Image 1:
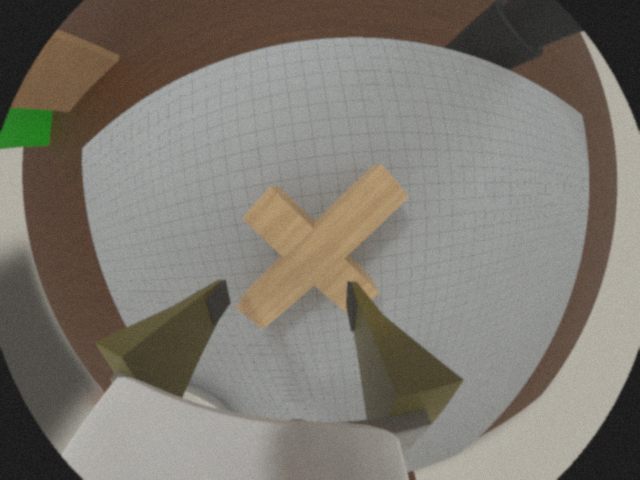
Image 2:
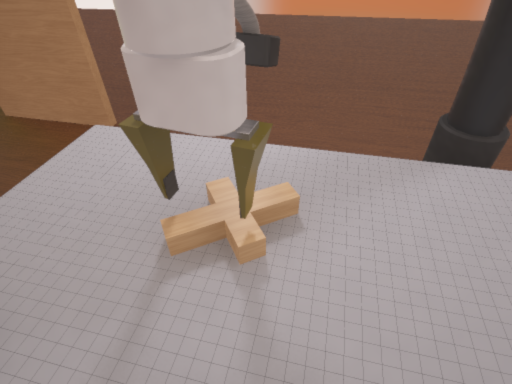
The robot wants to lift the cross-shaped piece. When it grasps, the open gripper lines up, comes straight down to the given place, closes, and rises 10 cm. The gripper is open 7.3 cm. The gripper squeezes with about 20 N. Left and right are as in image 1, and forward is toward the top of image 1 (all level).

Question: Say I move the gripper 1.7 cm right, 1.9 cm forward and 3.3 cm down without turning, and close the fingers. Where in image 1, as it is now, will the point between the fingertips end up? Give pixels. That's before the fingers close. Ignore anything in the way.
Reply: [315, 247]

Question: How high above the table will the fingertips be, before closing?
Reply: 0.7 cm

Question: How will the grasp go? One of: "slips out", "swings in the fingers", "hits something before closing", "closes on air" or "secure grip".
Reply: secure grip
